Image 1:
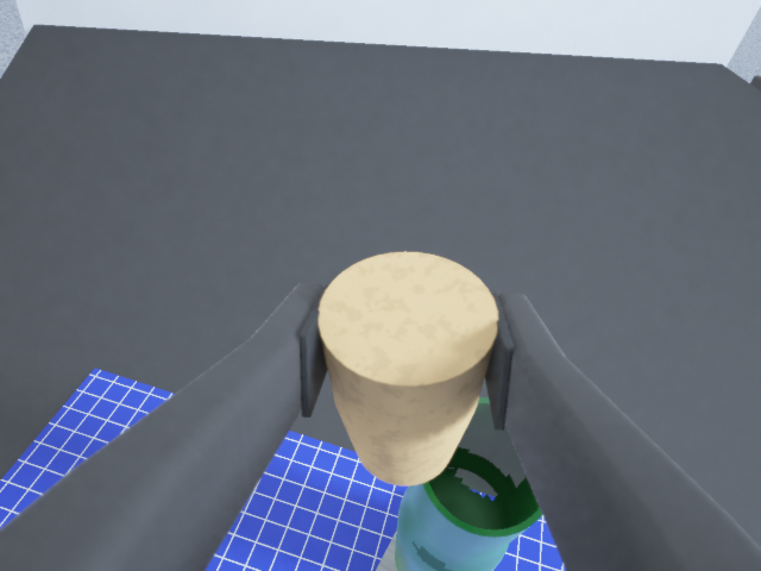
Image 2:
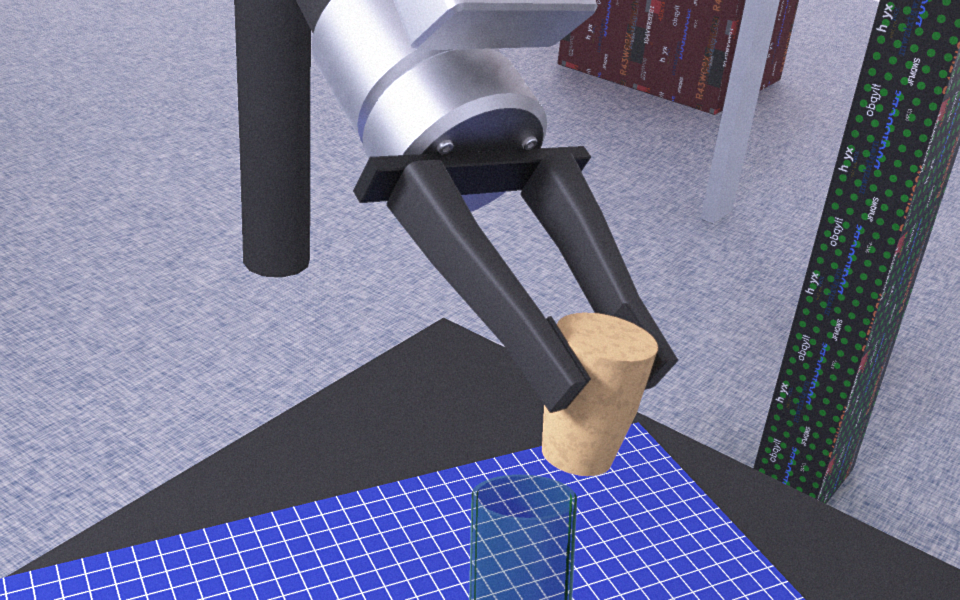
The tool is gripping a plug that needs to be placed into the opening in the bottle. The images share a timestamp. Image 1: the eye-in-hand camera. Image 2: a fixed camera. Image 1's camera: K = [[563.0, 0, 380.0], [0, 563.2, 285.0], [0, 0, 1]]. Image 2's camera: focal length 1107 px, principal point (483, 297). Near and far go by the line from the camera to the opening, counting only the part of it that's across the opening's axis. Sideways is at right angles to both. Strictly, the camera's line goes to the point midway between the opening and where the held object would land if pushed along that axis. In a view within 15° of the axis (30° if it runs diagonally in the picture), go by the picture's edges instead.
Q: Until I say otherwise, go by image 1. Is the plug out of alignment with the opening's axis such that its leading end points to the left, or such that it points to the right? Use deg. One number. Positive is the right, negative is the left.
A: 5
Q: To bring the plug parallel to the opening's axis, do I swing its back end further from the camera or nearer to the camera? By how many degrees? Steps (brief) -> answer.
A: If it were straight, the plug would be seen about 17° from end-on
It's seen about 30° from end-on
Its back end leans 30 - 17 = 13° further from the camera, so its leading end points nearer to the camera
Answer: nearer, 13°
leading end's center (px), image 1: (404, 438)
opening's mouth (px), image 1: (487, 462)
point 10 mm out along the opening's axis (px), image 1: (494, 450)
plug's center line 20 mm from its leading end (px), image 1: (405, 384)
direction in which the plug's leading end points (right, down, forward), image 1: [0.02, 0.71, 0.71]
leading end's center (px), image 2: (576, 455)
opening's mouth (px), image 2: (524, 496)
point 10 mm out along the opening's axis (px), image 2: (525, 464)
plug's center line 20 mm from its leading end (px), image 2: (591, 398)
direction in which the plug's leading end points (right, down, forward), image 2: [-0.18, 0.90, 0.40]
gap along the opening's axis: 8.5 mm
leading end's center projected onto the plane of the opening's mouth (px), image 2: (575, 481)
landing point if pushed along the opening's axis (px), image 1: (403, 449)
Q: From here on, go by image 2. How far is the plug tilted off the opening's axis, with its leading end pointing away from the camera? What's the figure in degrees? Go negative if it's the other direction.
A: 9
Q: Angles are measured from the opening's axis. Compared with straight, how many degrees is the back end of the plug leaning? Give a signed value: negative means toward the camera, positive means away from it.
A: -9°
